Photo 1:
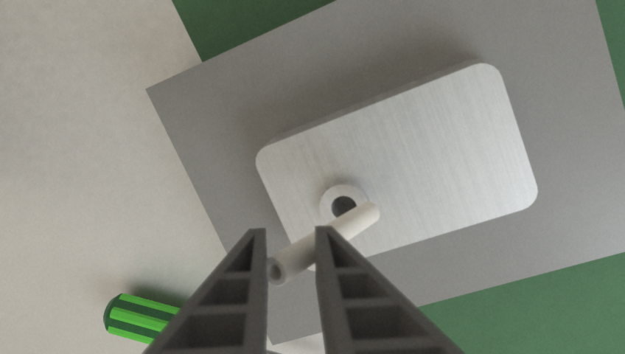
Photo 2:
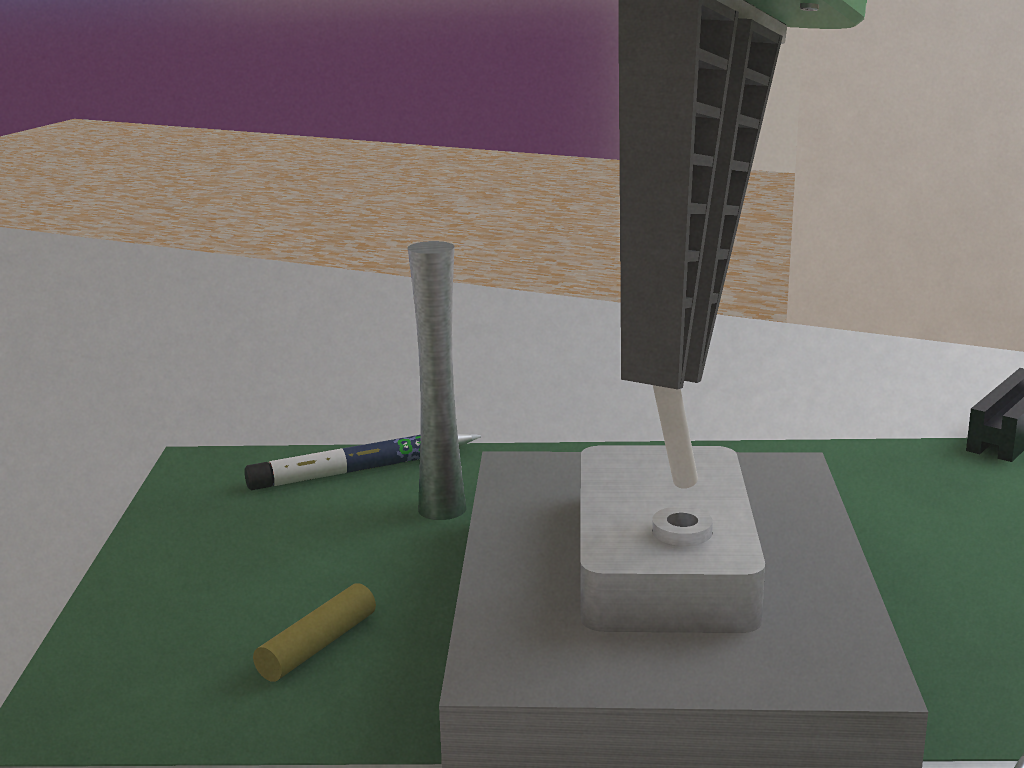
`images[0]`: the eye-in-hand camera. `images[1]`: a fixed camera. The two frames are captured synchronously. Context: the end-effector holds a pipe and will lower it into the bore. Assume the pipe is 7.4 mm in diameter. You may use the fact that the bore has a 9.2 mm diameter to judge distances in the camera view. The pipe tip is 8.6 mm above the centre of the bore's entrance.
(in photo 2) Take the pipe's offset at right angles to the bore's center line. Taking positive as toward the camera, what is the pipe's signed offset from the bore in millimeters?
-9.6 mm
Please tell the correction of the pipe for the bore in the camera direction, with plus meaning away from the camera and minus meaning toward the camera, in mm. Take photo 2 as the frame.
-9.6 mm
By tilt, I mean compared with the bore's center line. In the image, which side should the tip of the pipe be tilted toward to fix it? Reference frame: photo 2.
Left
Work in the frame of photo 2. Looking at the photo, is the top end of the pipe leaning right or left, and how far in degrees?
Left, 9°
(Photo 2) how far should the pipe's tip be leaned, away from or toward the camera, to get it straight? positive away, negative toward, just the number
-21°
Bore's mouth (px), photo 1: (344, 208)
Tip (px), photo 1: (369, 212)
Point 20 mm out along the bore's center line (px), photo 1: (337, 231)
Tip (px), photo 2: (685, 479)
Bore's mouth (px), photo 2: (682, 519)
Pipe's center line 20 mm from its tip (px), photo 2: (675, 431)
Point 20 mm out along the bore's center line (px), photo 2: (684, 457)
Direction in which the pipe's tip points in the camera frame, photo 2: [0.22, 0.73, 0.64]
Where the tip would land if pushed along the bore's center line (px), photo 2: (684, 505)
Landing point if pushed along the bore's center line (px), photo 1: (370, 203)
